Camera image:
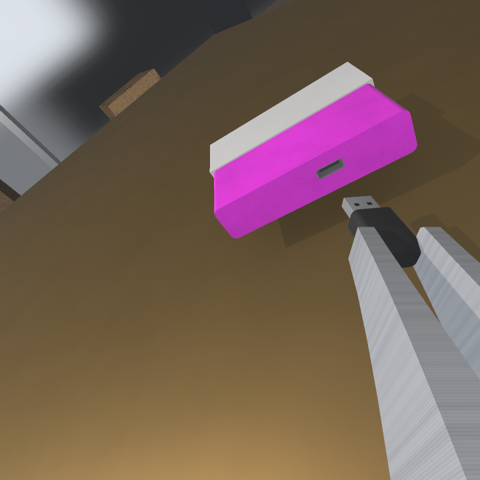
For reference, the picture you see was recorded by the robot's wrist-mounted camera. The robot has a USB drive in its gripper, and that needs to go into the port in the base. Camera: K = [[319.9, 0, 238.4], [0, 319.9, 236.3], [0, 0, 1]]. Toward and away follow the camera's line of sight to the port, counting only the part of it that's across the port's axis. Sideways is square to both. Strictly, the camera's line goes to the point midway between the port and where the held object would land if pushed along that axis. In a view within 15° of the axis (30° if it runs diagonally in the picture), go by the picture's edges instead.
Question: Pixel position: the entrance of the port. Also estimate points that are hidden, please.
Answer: [330, 168]

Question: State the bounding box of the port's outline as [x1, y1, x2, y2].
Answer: [316, 158, 344, 178]

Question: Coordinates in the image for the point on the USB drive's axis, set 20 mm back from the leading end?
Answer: [378, 230]

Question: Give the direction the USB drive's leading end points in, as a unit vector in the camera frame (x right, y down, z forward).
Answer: [-0.14, -0.64, 0.76]

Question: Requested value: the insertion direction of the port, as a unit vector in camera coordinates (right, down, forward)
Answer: [-0.07, -0.64, 0.77]

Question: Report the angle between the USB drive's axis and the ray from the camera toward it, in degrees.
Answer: 43°

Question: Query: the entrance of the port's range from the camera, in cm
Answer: 15.9 cm

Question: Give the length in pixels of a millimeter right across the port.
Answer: 2.3

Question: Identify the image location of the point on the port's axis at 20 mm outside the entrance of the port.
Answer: [343, 191]

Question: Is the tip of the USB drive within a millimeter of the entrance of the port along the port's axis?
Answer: No

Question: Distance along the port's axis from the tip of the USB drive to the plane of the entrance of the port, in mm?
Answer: 22.7 mm

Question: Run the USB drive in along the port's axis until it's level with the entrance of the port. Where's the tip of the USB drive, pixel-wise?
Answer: [339, 174]

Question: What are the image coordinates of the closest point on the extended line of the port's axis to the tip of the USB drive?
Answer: [346, 195]

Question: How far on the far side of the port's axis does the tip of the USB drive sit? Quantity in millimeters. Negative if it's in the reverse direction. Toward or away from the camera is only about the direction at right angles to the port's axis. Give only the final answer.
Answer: 5.5

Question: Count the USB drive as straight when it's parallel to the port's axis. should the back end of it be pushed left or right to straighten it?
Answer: left

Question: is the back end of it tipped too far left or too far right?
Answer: right

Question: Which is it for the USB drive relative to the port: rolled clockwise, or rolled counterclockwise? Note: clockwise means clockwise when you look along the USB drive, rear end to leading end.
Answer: Clockwise

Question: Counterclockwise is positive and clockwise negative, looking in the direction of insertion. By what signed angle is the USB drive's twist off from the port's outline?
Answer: -30°

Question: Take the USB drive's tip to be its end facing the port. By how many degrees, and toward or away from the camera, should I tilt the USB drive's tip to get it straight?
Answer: 3 degrees, away from the camera.

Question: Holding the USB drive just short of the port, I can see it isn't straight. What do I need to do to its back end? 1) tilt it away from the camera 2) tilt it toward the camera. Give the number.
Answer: 2

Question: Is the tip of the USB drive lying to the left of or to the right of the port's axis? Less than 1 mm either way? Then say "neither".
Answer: Right

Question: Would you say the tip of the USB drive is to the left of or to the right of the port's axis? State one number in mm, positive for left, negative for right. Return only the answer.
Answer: -2.1
